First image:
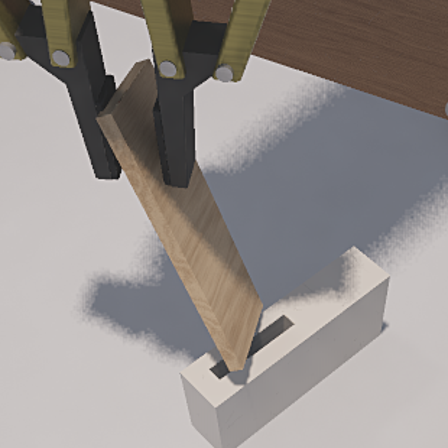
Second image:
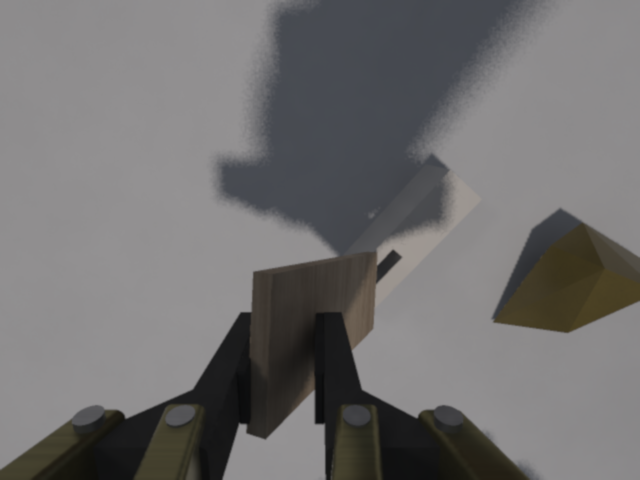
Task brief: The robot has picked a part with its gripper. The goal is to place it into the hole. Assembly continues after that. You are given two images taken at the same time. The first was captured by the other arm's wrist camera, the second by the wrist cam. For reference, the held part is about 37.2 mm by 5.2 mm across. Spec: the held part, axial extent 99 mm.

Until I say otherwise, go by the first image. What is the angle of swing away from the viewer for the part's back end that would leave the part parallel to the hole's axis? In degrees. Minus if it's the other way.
-19
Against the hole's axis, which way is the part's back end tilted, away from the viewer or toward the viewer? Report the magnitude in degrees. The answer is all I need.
Away, 19°
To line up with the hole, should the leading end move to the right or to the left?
Right
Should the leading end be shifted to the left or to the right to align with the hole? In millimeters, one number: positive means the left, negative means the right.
-2
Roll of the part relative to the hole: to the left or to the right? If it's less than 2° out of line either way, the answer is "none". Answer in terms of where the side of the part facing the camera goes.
Right
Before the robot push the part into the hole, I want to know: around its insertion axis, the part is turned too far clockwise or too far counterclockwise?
Too far counterclockwise
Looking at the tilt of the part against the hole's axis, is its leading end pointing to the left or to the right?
Right
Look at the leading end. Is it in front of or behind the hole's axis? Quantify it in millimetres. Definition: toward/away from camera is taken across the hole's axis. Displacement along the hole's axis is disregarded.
In front, 1 mm
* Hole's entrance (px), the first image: [252, 345]
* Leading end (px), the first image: [247, 337]
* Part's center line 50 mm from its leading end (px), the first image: [192, 226]
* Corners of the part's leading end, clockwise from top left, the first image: [251, 307], [263, 305], [243, 369], [230, 371]
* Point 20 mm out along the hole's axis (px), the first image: [250, 314]
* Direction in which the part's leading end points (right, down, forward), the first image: [0.34, 0.68, 0.65]
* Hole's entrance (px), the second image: [371, 280]
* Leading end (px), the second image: [370, 290]
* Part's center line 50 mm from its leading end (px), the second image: [335, 310]
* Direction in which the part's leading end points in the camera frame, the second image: [0.38, -0.01, 0.92]
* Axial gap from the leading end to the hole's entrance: 8 mm
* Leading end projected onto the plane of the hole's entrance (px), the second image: [368, 283]
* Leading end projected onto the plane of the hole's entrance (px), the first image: [248, 349]
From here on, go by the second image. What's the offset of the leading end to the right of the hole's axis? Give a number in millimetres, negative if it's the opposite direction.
-2
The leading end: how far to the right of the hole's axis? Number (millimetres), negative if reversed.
-2
